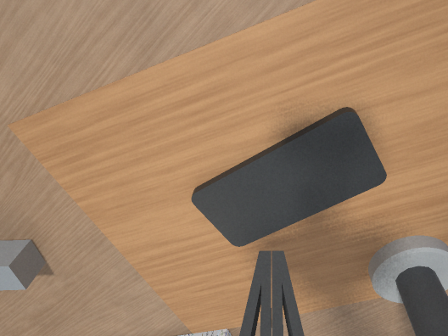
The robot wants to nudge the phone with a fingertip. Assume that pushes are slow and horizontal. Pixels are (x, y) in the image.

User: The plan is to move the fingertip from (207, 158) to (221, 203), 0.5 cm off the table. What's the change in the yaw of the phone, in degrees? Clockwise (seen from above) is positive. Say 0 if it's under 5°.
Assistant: -17
